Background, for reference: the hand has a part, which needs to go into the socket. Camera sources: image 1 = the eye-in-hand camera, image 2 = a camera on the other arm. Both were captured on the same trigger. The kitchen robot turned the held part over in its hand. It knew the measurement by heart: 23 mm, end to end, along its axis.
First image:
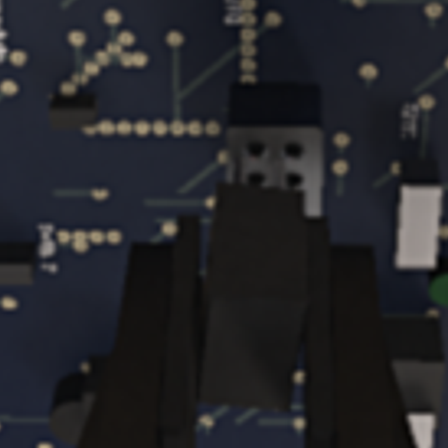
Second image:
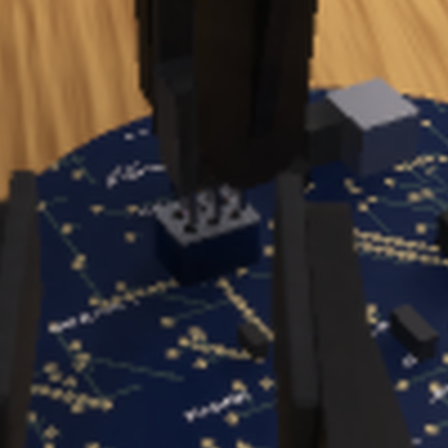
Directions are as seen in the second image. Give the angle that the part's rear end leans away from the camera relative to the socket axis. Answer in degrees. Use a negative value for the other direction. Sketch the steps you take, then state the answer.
Leading end at [213, 208]
10 mm back along its center line: [209, 149]
If it were straight, that would be at [214, 147]
The difference has a component of 1.5 px toward the camera
At about 4.28 px/mm, that's 1.5 / 4.28 = 0.4 mm
Its rear end leans asin(0.4 / 10) = 2° that way, so its leading end points away from the camera
Answer: -2
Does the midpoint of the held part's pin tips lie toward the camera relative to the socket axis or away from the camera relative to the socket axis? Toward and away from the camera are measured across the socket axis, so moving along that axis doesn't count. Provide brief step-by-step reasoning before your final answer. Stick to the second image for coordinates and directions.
The second image: leading end at [213, 208], socket at [206, 214]
The first image: leading end at [254, 195], socket at [274, 181]
Let g be the gap along the axis, d the offset away from the second image's camera, and s the offset to the right in the second image
s ≈ 0.9 mm
In the second image it looks 0.9 mm out along the axis: 0.8 g + 0.6 d = 0.9
In the first image it looks -1.8 mm across the axis (right is positive): 0.87 d - 0.49 s = -1.8
Solving: g = 2.3 mm, d = -1.6 mm
Answer: Toward
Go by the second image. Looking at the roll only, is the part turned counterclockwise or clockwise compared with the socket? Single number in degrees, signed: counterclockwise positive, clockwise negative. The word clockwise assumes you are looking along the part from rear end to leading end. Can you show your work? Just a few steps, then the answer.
Across its leading end, its midline runs from [186, 215] to [240, 200]
Matched to the socket, that would run from [187, 217] to [238, 198]
So it's rolled about 6° clockwise
Answer: -6
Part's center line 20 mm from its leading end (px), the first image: [250, 332]
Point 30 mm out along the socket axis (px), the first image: [271, 414]
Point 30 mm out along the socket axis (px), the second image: [210, 27]
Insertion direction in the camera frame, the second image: [-0.01, 0.87, 0.49]
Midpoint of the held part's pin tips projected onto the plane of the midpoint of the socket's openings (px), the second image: [212, 221]
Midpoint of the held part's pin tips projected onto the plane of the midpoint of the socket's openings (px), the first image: [255, 180]
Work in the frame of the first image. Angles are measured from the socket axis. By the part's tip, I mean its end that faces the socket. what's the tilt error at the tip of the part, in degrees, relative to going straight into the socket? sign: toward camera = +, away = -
-4°
